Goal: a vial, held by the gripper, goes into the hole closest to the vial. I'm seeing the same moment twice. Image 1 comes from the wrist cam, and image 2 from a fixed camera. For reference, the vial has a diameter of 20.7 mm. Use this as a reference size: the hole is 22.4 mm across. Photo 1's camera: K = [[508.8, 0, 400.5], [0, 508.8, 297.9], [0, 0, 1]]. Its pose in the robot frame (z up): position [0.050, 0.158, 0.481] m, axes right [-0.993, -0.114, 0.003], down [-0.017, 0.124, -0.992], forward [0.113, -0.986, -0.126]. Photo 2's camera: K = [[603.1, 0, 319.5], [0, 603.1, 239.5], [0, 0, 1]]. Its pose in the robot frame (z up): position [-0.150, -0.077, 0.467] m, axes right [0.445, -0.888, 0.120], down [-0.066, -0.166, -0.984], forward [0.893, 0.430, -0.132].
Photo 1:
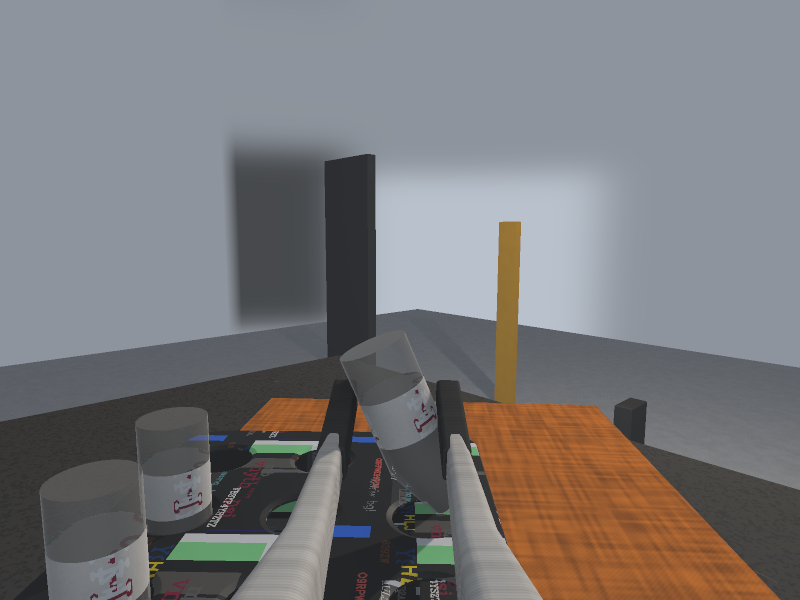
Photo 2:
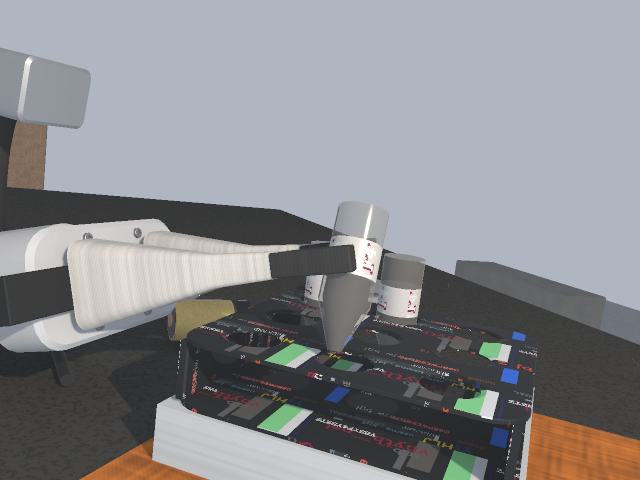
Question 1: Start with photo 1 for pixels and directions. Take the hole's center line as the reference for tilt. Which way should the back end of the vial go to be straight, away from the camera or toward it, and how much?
Away from the camera, 3 degrees.

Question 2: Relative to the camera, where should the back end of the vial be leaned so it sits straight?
Away from the camera

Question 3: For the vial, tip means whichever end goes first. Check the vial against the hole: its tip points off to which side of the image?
Right

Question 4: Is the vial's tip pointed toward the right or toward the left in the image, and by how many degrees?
Toward the right, 22°

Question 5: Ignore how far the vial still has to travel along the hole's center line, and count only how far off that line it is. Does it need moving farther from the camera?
Yes.

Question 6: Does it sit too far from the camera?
No.
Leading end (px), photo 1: [443, 510]
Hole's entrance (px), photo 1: [427, 515]
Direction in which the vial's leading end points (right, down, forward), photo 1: [0.38, 0.91, 0.14]
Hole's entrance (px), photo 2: [346, 359]
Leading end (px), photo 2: [333, 350]
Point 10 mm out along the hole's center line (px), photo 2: [349, 334]
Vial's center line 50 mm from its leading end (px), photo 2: [360, 226]
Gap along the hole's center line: 3.8 mm
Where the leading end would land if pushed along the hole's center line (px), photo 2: [332, 360]
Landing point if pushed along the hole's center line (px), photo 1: [443, 522]

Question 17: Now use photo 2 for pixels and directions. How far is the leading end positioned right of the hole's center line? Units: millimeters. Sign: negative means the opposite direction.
-5.1

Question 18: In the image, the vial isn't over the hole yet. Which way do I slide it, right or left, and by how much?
Right, 5.1 mm
